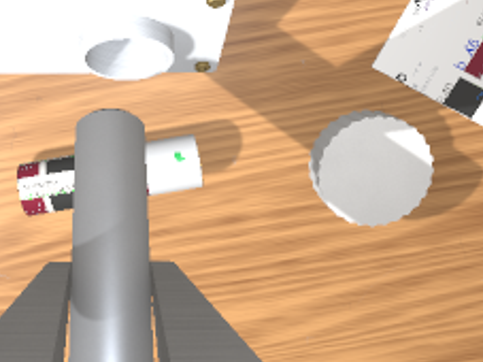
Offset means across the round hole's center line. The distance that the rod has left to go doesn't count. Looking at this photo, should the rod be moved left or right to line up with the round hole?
It should be moved right.

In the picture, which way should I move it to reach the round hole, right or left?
right

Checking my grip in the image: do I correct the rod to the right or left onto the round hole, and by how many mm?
Right, 5.3 mm

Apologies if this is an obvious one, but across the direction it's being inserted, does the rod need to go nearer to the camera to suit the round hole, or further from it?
nearer

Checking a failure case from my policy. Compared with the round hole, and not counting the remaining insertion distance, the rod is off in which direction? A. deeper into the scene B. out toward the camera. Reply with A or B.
A

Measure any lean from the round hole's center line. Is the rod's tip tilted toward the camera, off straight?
No.

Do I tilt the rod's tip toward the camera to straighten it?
Yes.

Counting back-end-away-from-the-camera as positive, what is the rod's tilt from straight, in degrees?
-11 degrees
